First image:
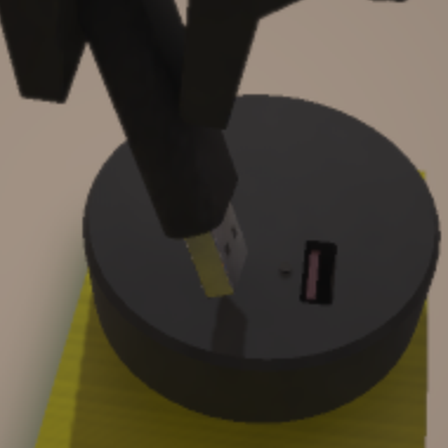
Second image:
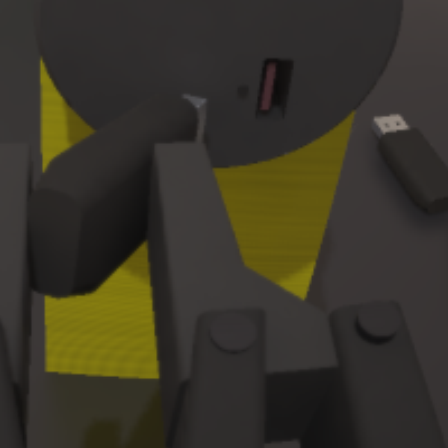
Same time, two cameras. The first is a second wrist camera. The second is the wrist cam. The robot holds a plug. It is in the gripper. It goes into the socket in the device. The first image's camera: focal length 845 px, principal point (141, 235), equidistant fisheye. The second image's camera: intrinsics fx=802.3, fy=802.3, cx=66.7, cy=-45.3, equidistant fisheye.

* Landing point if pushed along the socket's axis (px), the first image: (227, 291)
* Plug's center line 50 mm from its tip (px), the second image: (55, 241)
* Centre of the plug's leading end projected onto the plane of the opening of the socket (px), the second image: (190, 115)
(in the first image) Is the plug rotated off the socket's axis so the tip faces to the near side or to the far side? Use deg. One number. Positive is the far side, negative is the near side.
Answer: -21
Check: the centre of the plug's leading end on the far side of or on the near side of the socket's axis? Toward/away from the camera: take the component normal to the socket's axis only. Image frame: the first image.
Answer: Near side
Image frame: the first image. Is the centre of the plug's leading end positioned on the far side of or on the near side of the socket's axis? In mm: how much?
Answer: Near side, 5.5 mm
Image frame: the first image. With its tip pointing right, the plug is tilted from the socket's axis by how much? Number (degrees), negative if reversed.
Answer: 21
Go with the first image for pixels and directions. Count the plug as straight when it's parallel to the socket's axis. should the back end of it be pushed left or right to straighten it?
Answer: right
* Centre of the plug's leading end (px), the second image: (191, 130)
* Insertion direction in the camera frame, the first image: [0.07, 0.64, 0.77]
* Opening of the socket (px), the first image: (318, 271)
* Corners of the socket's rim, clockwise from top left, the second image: (263, 58), (294, 59), (283, 120), (254, 119)
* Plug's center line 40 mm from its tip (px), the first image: (136, 30)
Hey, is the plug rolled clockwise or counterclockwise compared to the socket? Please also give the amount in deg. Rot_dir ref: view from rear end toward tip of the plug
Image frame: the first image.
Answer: 0°
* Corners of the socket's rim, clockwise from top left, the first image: (305, 239), (337, 243), (332, 306), (299, 302)
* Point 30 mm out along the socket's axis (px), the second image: (297, 210)
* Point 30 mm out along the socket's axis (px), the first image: (339, 136)
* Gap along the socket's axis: 4.4 mm
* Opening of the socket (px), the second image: (274, 90)
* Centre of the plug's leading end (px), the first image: (228, 274)
